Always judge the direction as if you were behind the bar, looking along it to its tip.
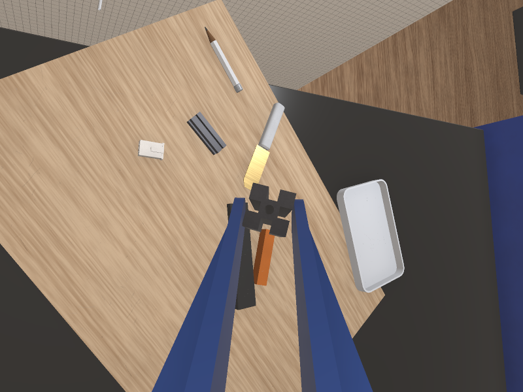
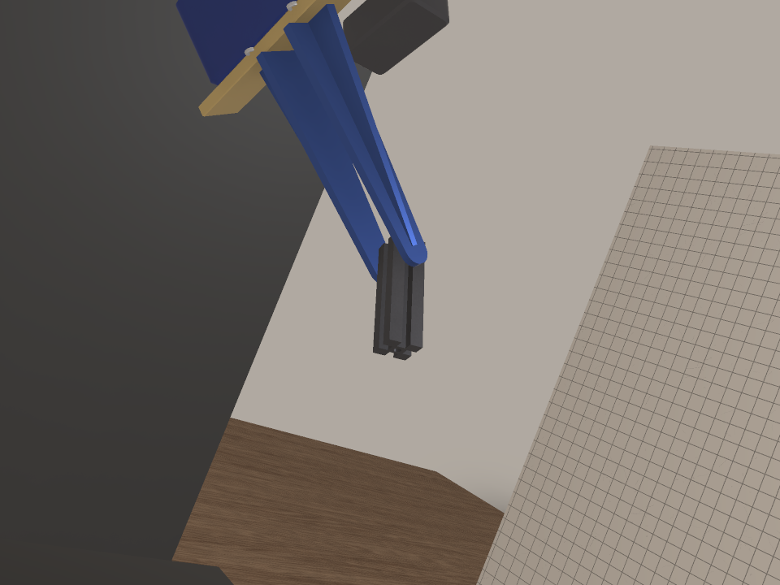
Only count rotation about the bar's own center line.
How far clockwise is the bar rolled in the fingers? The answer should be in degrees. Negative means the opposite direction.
13
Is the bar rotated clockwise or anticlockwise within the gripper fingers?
clockwise
